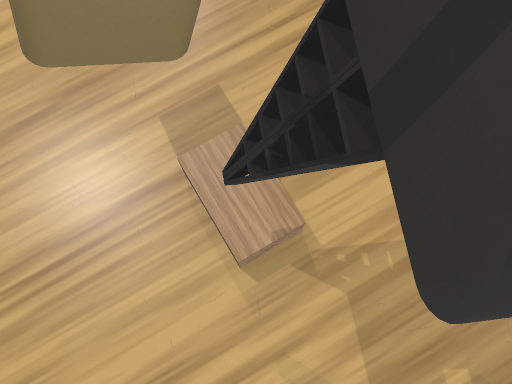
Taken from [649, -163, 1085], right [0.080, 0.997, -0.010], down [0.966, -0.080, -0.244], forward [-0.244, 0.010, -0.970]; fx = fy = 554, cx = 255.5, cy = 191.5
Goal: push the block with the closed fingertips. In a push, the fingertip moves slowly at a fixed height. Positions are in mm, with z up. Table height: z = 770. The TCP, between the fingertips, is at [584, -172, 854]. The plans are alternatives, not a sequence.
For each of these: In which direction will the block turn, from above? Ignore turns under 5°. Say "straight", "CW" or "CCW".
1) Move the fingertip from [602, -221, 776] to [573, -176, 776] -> CW
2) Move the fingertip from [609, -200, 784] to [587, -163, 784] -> CCW
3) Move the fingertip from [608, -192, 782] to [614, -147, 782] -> CCW
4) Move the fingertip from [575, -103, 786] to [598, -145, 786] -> CW
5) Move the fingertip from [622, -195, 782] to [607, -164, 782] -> CCW
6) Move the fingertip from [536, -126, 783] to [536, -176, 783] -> CCW
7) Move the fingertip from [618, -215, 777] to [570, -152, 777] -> CCW
